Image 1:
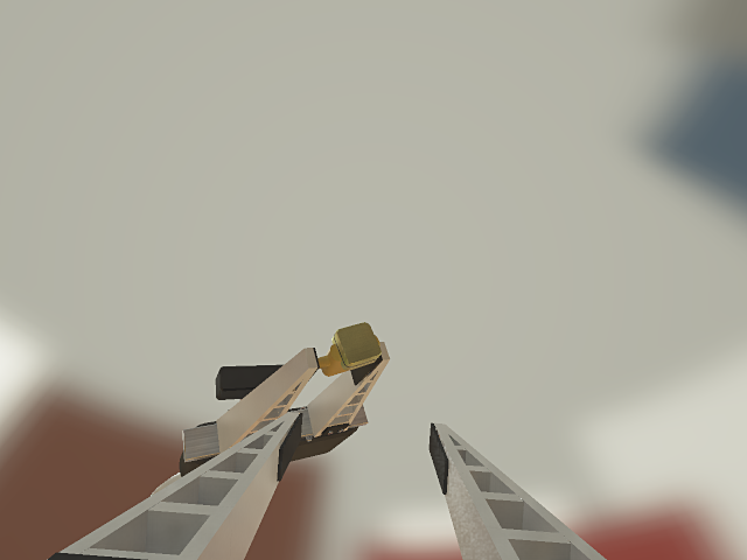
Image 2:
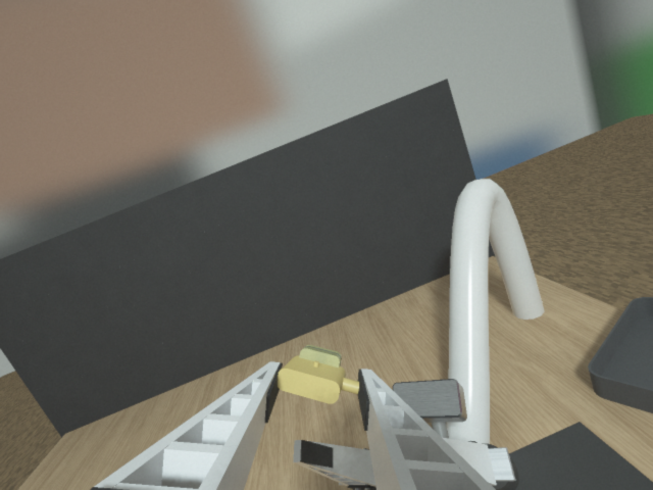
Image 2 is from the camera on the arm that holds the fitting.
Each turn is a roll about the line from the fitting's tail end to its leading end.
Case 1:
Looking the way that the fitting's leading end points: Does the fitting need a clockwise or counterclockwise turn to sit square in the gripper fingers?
counterclockwise
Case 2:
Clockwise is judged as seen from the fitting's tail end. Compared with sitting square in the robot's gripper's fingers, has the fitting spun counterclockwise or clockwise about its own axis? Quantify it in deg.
clockwise, 8 degrees
